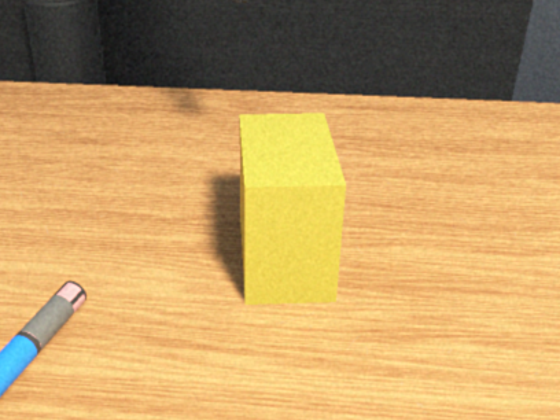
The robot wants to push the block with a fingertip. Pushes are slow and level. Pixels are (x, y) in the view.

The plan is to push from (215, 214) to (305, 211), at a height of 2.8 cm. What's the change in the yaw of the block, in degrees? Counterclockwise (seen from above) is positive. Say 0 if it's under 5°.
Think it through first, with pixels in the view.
In the view, it goes mostly right.
The center of mass is at (286, 205). Projected to the push's height, it's at (285, 222).
The push's line passes above the center of mass.
Pushing right, above the center of mass, turns it clockwise.
Answer: -37
